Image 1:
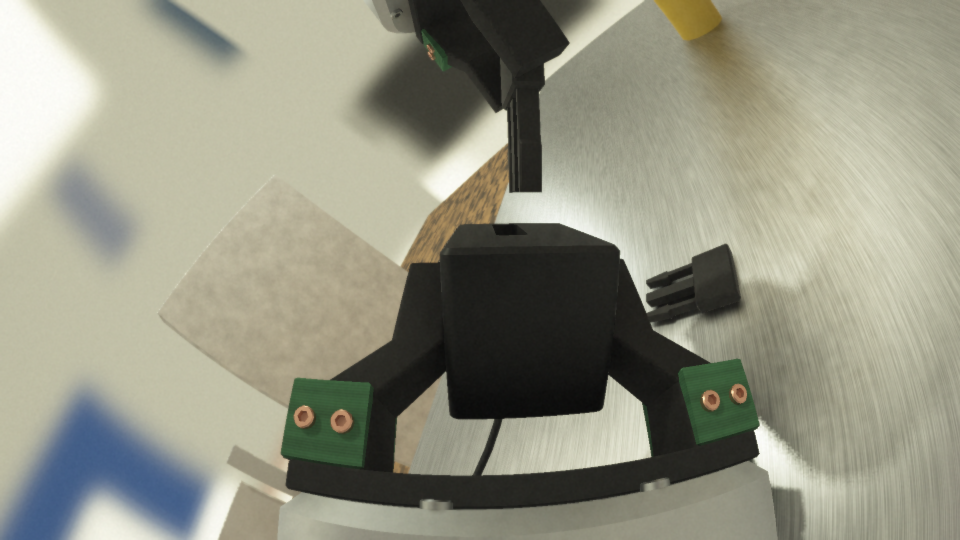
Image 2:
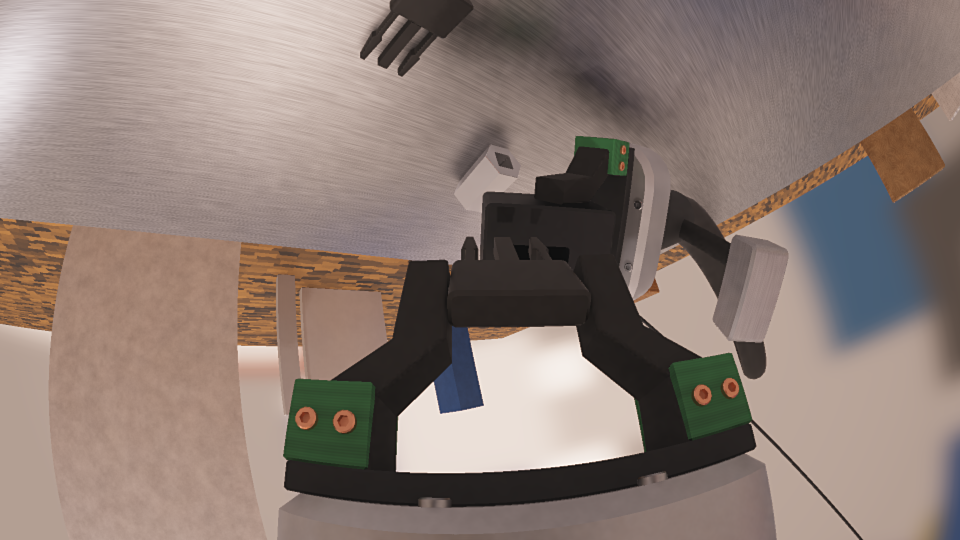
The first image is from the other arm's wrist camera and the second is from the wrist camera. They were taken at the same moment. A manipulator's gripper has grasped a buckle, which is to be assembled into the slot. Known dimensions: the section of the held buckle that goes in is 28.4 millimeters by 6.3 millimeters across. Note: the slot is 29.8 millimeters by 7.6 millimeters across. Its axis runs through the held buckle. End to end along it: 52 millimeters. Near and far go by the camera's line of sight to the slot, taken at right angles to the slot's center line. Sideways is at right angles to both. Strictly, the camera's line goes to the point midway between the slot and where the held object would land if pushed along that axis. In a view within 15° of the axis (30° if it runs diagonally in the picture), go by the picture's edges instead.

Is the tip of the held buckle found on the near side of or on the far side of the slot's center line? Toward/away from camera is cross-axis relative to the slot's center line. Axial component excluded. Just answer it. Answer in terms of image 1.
far side
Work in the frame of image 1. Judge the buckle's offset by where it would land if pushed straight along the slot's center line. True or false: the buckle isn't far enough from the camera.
False
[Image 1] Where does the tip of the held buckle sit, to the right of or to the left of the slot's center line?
right
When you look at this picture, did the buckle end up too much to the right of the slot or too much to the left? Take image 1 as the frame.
right
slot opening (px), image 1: [507, 228]
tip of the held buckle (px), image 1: [523, 192]
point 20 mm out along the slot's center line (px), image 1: [506, 155]
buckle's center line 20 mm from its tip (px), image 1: [522, 129]
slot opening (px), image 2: [533, 254]
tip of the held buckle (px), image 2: [501, 244]
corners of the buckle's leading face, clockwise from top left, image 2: [465, 236], [537, 236], [536, 253], [465, 253]
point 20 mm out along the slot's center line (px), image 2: [542, 272]
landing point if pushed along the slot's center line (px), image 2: [499, 237]
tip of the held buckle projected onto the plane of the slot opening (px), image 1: [524, 224]
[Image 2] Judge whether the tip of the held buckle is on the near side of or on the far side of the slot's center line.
near side
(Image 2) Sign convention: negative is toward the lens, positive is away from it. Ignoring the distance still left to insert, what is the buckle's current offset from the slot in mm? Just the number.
-11.9
